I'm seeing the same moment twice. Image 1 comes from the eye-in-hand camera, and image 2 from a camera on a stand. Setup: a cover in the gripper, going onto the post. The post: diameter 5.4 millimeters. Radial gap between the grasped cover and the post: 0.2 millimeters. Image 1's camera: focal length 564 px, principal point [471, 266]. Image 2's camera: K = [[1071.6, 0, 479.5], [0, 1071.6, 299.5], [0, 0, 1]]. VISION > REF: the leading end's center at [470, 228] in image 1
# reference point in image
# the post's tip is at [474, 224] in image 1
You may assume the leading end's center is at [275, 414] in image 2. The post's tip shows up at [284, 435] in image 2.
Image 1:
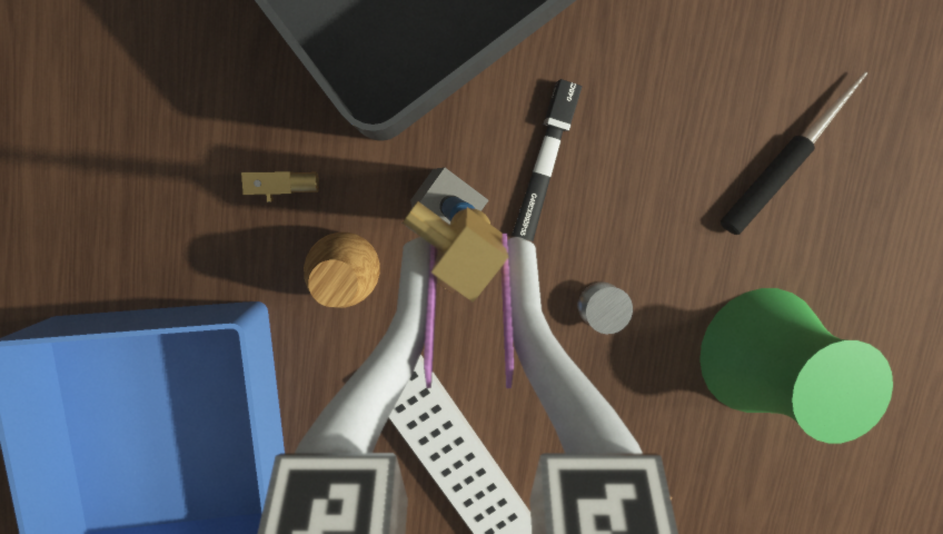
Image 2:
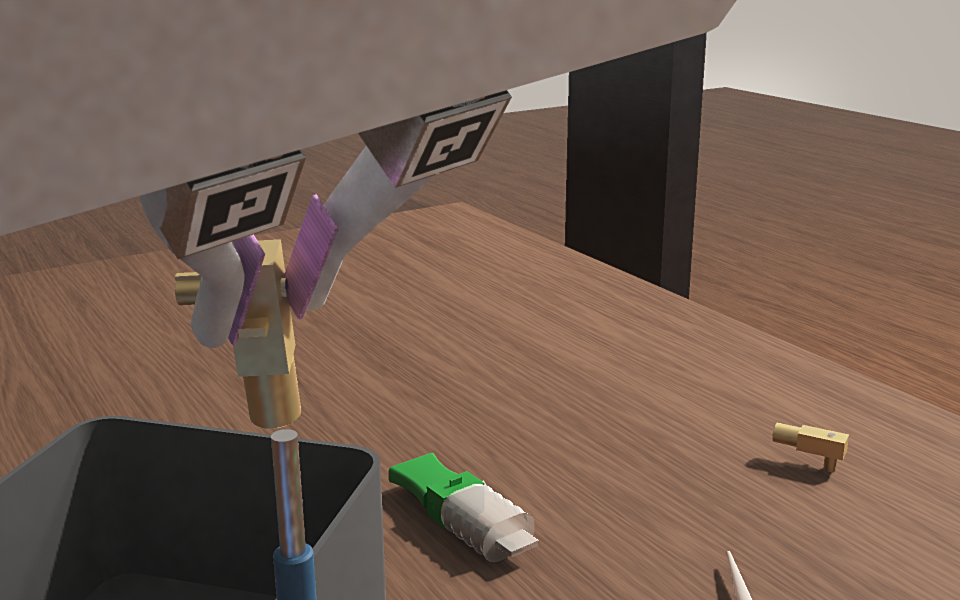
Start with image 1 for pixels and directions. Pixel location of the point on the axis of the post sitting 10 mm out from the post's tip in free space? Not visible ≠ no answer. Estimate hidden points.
[479, 228]

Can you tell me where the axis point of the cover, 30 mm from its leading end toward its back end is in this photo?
[469, 257]

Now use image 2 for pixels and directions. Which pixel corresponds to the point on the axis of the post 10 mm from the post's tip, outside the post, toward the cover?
[280, 390]

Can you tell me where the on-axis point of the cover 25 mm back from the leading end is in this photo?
[258, 305]

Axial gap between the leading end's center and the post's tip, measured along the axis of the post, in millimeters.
5.4 mm

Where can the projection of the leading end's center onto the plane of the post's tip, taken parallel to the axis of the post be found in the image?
[277, 438]

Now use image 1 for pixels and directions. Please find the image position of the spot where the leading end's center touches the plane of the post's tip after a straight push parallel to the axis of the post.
[467, 226]

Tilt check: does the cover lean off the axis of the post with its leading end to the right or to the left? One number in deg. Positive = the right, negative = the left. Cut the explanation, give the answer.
7

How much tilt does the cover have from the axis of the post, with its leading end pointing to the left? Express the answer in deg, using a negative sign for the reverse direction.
-7

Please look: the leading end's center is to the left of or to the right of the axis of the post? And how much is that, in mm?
Left, 1.8 mm

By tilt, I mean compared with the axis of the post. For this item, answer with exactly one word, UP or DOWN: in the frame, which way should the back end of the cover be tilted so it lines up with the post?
UP

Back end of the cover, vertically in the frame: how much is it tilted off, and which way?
5°, down

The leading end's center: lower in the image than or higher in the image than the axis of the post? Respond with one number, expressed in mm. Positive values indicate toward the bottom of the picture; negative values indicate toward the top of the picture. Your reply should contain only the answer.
0.5
